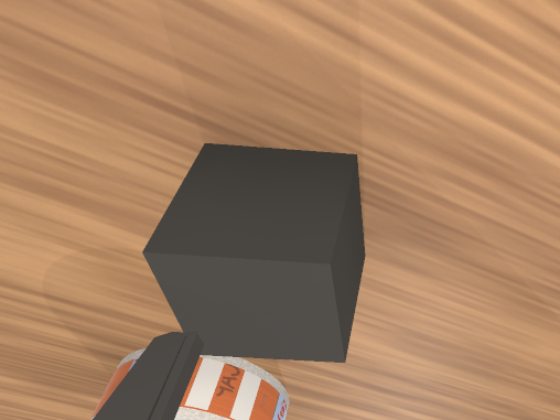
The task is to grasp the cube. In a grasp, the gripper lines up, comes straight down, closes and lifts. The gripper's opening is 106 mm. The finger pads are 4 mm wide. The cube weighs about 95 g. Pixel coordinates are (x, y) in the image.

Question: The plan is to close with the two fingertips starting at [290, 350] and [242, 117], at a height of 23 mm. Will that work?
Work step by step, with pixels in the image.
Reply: Way in: clear.
The fingers overlap it by 24 mm from their tips.
Width at the pads: 46 mm
Once gripped, the pads press on it head-on.
Weight: about 95 g
Center of mass: [276, 254], 2 mm horizontally from the middle of where it's gripped
The pads can hold that.
Answer: Yes
